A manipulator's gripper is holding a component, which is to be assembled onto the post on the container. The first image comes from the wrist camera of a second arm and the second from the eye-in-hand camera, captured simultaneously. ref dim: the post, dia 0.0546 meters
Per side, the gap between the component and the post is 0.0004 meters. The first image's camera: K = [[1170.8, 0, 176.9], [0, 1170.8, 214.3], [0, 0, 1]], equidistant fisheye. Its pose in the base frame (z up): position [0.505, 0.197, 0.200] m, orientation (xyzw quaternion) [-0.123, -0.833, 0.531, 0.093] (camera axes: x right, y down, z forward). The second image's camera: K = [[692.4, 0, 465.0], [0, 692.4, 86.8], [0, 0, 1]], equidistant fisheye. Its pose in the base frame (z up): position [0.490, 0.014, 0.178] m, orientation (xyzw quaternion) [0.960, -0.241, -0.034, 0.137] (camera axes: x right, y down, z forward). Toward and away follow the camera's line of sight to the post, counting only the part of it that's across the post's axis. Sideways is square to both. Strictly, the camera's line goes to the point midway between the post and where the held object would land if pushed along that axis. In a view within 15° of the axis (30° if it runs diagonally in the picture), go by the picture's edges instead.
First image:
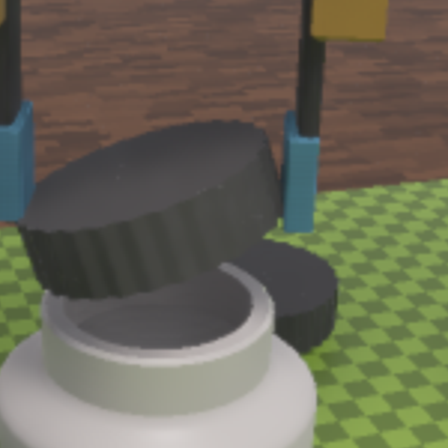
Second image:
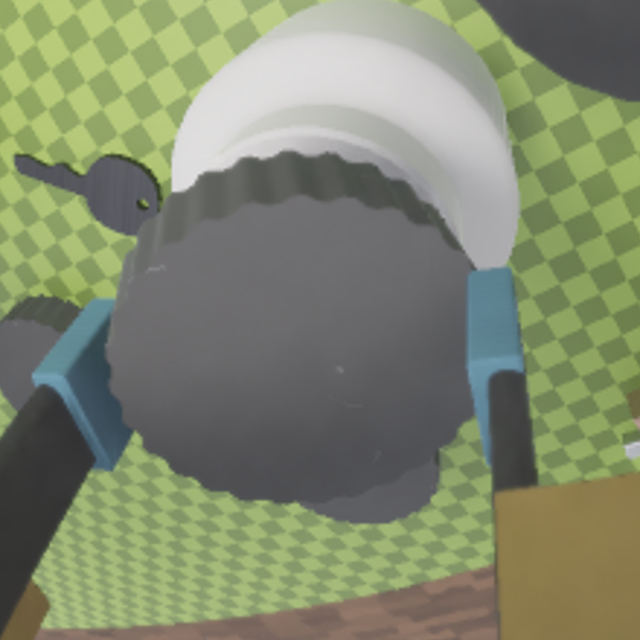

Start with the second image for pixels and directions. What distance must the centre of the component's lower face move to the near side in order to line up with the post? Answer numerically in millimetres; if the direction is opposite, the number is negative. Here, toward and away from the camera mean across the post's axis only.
0.0
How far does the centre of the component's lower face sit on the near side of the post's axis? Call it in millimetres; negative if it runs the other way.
0.0
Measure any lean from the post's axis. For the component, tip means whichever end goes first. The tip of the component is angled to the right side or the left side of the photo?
It is angled to the left side.
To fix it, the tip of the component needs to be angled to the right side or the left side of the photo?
It needs to be angled to the right side.
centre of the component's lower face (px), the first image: (160, 236)
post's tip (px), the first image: (157, 299)
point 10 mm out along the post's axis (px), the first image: (158, 261)
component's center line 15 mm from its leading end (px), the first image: (140, 176)
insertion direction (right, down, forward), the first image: [-0.02, 0.91, 0.42]
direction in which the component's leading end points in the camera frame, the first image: [0.29, 0.90, 0.34]
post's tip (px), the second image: (316, 266)
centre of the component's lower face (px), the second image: (295, 315)
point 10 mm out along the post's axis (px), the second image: (305, 295)
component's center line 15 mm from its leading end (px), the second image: (307, 372)
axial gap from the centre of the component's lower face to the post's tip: 16.7 mm
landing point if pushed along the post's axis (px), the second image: (314, 265)
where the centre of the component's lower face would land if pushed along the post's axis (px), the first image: (158, 300)
